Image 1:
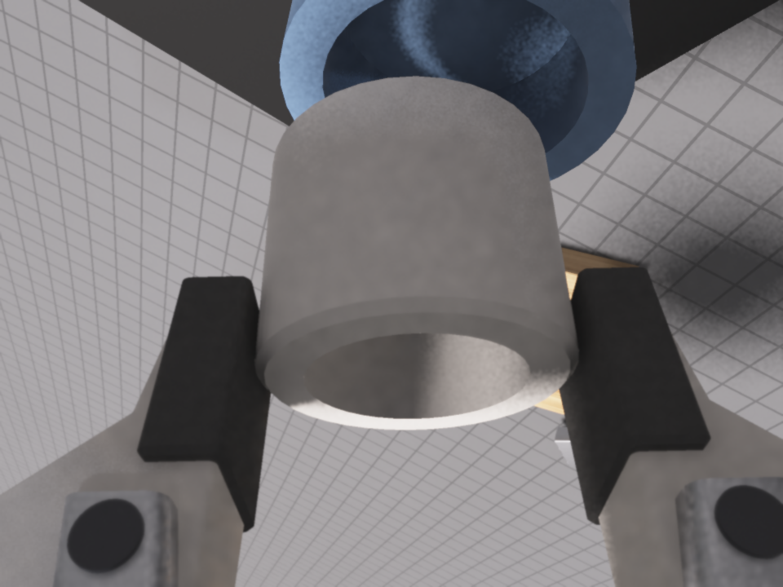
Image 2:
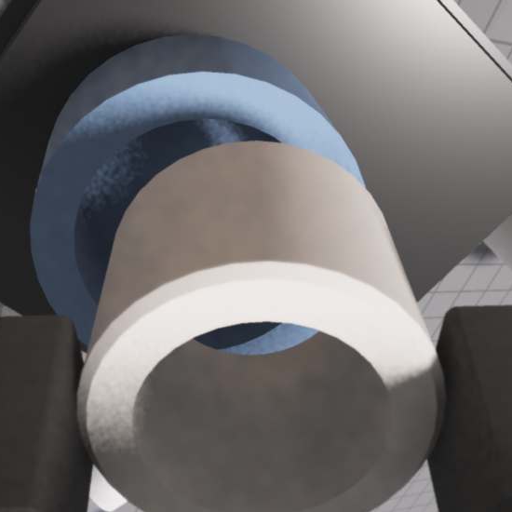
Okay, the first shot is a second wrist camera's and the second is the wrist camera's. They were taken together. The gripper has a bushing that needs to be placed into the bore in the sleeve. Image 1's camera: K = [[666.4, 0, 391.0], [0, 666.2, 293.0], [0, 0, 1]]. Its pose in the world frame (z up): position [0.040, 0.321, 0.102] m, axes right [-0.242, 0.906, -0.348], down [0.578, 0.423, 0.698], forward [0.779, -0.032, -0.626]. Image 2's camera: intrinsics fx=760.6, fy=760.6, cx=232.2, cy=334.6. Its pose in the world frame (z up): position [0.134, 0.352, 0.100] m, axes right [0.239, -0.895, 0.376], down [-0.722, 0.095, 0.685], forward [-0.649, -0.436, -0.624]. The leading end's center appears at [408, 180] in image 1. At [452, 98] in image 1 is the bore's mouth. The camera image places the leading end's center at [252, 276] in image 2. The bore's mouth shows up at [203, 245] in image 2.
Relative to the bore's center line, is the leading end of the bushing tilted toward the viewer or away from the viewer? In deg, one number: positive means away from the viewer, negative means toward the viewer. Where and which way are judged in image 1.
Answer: 2.2
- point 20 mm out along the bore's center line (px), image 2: [221, 340]
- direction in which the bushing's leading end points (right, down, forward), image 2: [-0.01, -0.58, 0.82]
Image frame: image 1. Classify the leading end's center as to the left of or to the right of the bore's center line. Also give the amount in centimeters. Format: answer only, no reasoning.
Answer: left, 0.4 cm
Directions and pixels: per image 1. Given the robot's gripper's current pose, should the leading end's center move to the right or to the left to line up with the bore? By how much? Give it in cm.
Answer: right, 0.4 cm
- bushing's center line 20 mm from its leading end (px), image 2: [259, 402]
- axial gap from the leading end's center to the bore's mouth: 1.1 cm
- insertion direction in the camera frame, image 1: [0.08, -0.89, 0.46]
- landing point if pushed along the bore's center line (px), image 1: [415, 105]
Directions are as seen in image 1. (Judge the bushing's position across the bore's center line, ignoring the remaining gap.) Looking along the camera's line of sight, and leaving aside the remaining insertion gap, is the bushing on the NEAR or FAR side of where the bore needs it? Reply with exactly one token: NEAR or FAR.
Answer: FAR
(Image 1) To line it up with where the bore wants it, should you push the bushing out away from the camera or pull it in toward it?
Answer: Pull in
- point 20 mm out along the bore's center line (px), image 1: [443, 250]
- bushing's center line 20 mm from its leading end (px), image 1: [415, 350]
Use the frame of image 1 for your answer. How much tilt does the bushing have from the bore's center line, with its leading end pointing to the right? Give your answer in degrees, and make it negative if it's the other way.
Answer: -5.9
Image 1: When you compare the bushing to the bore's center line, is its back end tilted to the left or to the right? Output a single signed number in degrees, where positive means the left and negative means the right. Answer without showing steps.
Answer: -5.9
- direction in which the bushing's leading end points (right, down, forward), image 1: [-0.02, -0.87, 0.49]
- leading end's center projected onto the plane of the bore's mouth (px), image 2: [239, 231]
